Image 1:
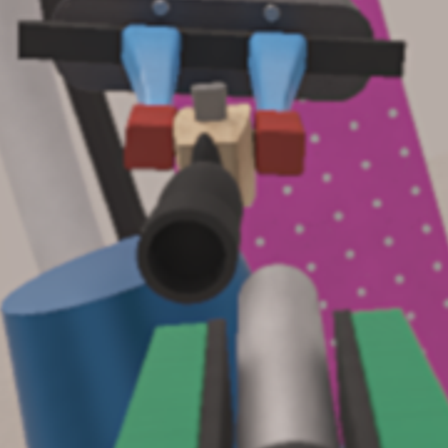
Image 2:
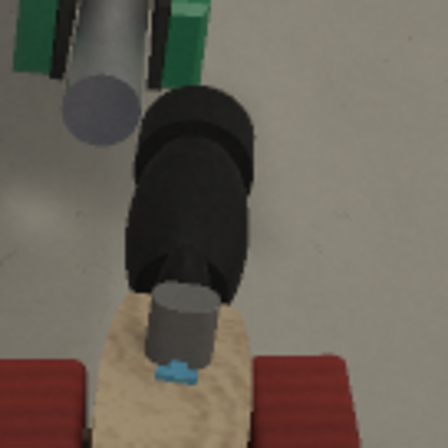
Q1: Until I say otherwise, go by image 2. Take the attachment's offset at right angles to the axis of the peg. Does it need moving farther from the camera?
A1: Yes.
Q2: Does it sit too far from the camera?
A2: No.
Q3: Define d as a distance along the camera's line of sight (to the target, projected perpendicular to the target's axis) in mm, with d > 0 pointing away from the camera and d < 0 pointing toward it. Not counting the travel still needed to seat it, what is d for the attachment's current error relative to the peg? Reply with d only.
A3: -3
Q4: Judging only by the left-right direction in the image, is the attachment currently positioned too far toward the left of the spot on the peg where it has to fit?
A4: No
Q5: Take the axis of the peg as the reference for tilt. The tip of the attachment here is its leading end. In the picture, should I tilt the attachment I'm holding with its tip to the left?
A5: Yes
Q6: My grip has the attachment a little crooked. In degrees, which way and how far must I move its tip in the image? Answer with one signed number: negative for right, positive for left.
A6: 3°
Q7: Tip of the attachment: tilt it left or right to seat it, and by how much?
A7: Left by 3°
